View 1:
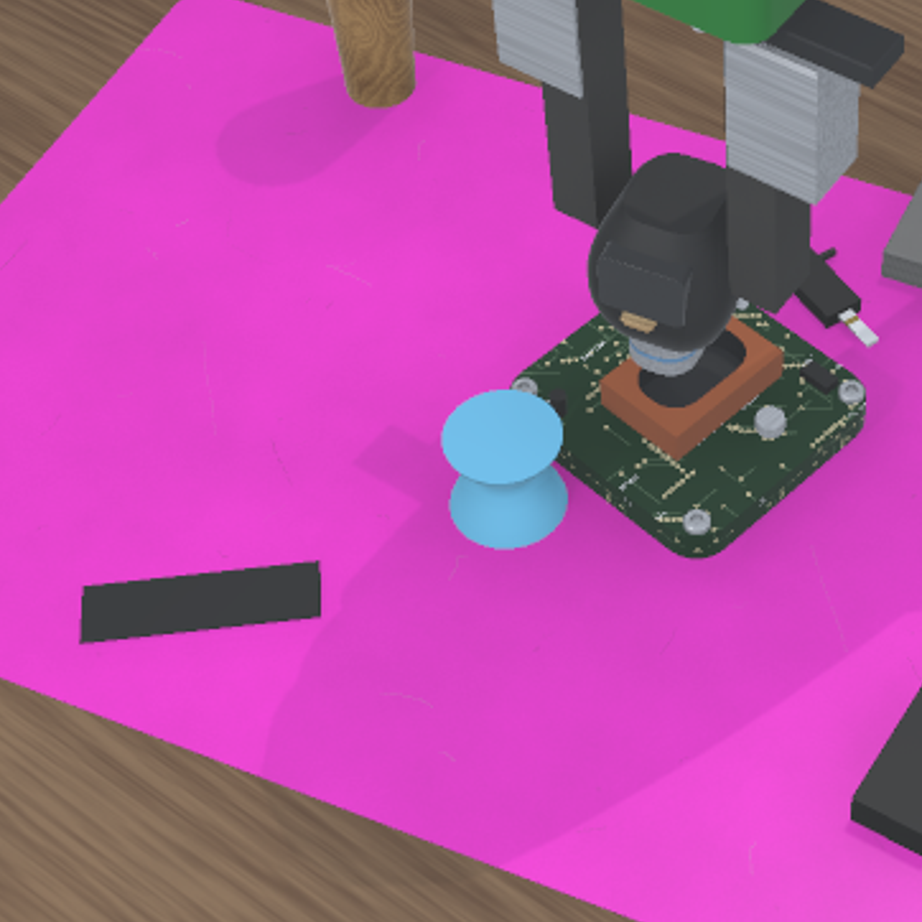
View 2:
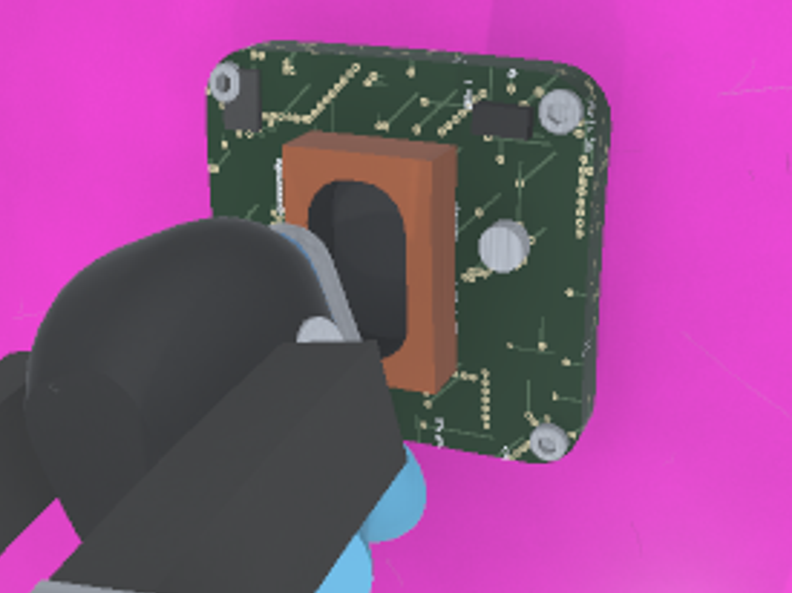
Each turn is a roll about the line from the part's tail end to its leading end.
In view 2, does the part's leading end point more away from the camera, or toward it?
away

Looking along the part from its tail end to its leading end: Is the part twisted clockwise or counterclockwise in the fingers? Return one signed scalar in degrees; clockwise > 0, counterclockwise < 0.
-10
